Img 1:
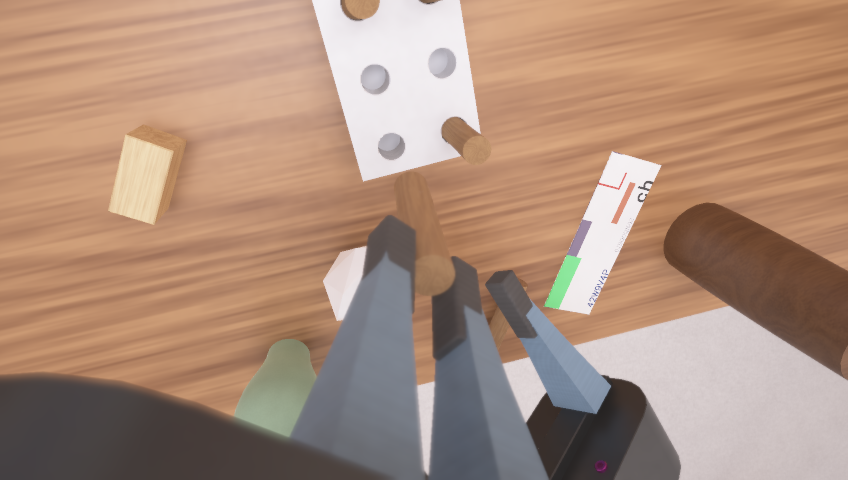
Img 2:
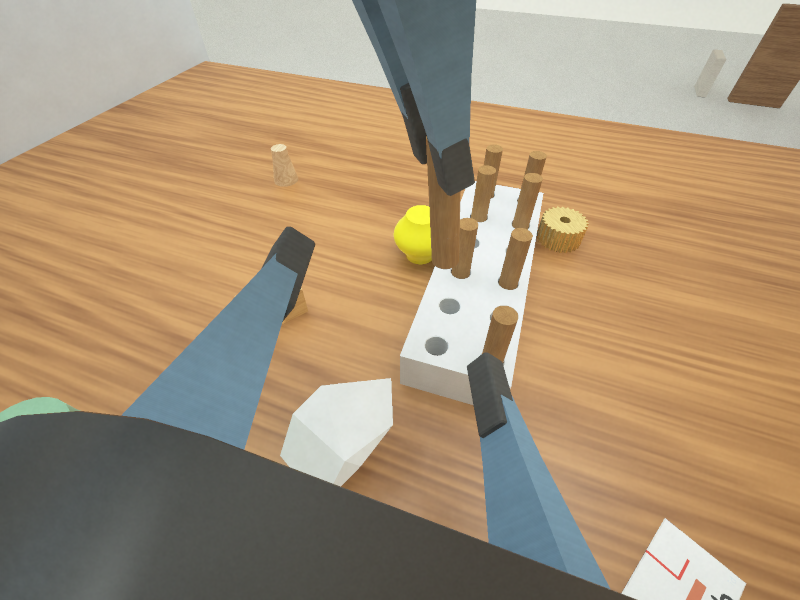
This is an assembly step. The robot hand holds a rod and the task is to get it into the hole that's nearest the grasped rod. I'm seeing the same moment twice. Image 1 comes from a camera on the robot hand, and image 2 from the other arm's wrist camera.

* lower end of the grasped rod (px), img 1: [410, 187]
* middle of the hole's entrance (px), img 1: [391, 146]
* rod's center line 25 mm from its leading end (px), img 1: [417, 217]
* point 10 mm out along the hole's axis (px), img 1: [394, 151]
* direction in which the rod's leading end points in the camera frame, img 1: [-0.11, -0.48, 0.87]
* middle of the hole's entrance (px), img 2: [436, 345]
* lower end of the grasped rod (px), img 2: [445, 259]
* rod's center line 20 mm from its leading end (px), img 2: [444, 225]
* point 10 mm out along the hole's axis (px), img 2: [437, 335]
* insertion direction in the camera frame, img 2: [0.00, 0.66, 0.75]
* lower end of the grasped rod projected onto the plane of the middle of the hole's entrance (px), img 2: [436, 344]
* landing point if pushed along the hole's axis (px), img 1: [390, 145]
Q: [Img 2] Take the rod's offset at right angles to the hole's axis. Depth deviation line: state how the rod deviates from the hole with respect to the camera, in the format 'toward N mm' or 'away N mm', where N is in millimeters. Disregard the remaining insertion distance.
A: away 1.1 mm
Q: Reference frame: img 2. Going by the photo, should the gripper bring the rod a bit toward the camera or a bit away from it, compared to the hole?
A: A bit toward the camera, 1.1 mm.
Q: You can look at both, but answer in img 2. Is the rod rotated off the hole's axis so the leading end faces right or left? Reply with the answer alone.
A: right
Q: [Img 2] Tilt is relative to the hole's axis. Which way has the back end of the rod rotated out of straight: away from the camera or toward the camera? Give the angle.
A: Toward the camera, 2.4°
